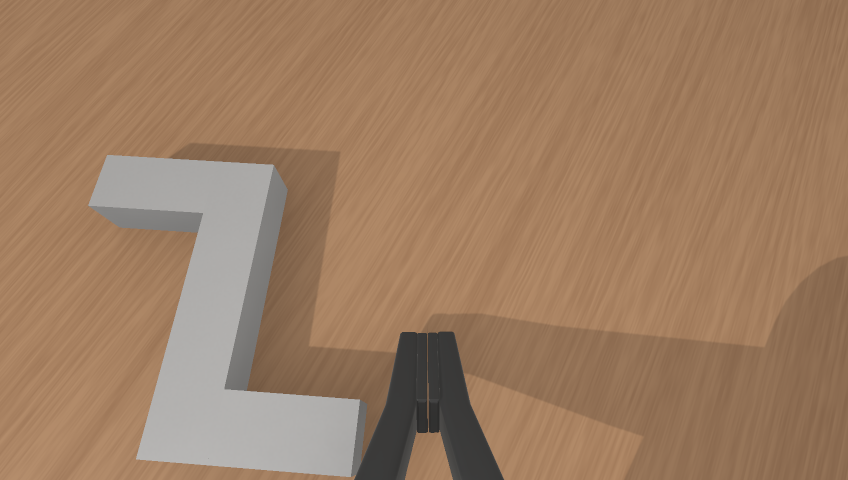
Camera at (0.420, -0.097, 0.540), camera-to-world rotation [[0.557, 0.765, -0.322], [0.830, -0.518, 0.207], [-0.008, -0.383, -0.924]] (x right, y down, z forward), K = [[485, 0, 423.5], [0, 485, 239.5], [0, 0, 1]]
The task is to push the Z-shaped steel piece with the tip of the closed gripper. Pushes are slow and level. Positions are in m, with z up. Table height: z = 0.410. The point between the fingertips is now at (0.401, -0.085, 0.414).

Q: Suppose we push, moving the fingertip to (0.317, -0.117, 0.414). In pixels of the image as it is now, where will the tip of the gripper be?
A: (184, 172)

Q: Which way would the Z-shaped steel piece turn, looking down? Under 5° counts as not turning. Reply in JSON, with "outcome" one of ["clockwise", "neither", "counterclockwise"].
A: {"outcome": "counterclockwise"}

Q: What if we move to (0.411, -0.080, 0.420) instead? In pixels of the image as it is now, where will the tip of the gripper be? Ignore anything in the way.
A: (467, 366)

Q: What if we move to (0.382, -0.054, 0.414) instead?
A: (479, 229)

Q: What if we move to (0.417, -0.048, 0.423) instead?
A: (589, 309)
